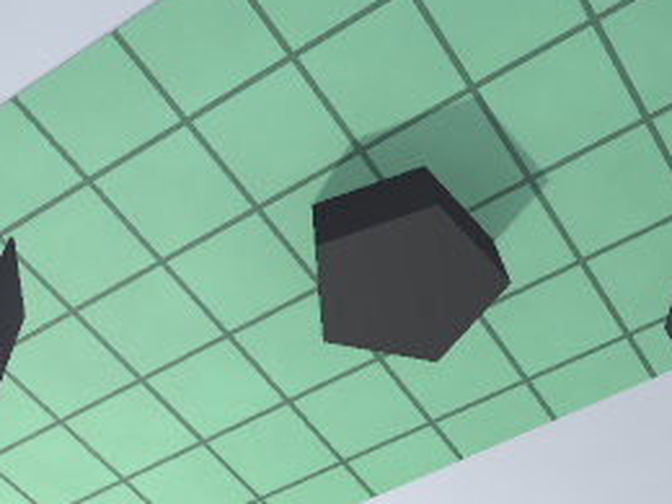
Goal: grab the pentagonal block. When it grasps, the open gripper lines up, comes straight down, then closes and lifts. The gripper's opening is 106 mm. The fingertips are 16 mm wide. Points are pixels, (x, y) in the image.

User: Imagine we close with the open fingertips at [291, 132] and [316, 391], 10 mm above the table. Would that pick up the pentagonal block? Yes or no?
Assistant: Yes
